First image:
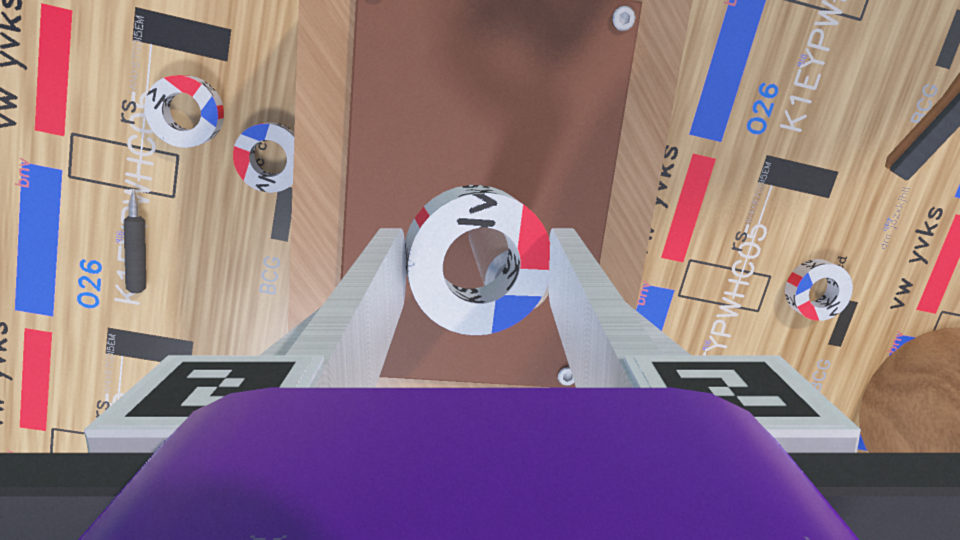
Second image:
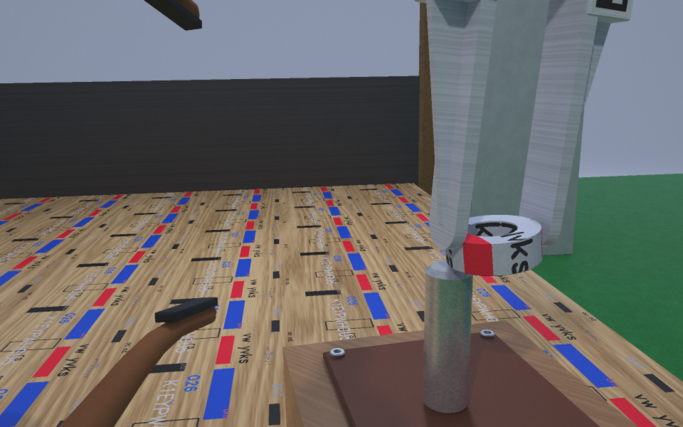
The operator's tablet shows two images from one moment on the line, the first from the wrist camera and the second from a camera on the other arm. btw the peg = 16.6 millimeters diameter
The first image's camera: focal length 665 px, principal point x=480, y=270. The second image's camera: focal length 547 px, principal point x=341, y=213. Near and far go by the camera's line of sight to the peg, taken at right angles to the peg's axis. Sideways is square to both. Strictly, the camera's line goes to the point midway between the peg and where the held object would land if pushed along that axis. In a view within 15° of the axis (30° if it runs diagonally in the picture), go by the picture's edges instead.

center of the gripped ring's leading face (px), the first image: x=472, y=253
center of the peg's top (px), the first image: x=519, y=283
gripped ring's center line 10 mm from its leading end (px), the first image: x=481, y=265
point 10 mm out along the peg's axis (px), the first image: x=526, y=296
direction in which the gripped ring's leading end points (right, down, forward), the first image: [-0.20, -0.28, 0.94]
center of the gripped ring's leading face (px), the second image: x=493, y=258
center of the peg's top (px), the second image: x=449, y=266
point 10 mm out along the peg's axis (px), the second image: x=449, y=238
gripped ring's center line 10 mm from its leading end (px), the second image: x=491, y=230
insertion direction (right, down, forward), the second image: [0.02, 0.97, 0.23]
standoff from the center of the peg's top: 4.1 mm
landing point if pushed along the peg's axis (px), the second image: x=492, y=269
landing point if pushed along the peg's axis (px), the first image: x=470, y=248
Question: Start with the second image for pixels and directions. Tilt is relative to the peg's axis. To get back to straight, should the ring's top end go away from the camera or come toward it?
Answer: Away
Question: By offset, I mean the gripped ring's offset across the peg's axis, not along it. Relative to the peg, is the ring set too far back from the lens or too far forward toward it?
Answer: Too far forward toward the lens, 1.1 mm.
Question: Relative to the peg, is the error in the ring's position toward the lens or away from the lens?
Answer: Toward the lens
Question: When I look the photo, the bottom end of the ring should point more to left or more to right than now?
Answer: left
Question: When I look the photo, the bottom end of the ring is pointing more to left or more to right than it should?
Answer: right
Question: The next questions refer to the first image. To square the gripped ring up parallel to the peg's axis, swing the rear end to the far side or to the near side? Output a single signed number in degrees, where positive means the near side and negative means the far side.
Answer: 3
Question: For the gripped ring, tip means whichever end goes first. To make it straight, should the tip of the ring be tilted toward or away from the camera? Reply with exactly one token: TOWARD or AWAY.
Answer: AWAY
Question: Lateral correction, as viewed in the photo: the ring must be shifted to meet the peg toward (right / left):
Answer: Right
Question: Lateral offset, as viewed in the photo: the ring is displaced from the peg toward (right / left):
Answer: Left
